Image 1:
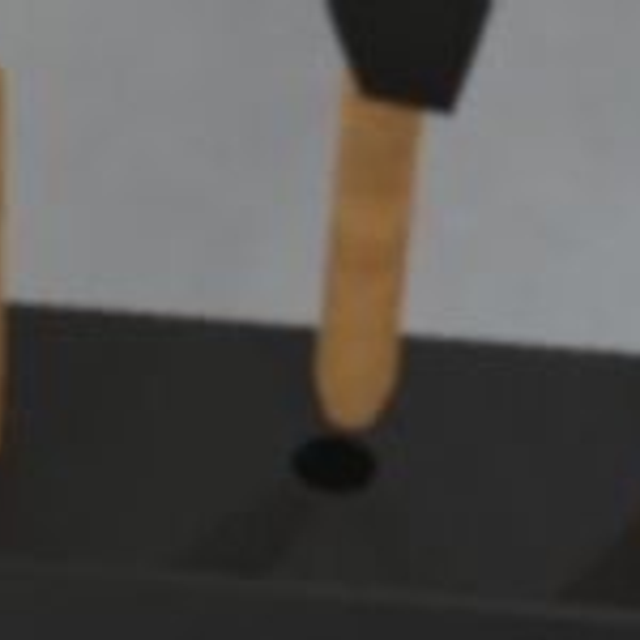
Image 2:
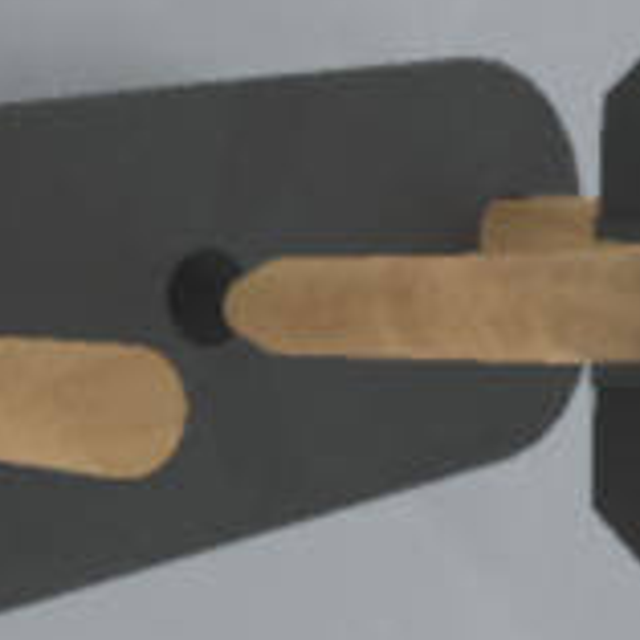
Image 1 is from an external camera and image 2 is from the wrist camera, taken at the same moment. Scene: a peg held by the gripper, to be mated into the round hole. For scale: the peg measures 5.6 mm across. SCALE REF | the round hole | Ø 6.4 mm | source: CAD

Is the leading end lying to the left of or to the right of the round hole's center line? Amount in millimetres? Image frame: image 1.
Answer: right, 0.7 mm

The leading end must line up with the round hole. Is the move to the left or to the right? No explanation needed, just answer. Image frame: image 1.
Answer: left

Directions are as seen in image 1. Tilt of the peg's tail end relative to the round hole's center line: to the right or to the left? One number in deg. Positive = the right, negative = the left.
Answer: -1
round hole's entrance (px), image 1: (334, 464)
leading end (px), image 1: (351, 411)
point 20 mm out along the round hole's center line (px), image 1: (360, 243)
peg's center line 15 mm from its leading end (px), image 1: (367, 245)
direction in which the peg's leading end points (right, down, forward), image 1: [0.00, 0.62, 0.79]
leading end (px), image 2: (247, 306)
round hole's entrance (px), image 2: (208, 297)
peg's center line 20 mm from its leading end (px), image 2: (479, 307)
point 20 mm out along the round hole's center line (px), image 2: (424, 304)
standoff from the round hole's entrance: 4.8 mm
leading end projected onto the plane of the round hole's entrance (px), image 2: (199, 304)
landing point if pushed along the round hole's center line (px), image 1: (345, 462)
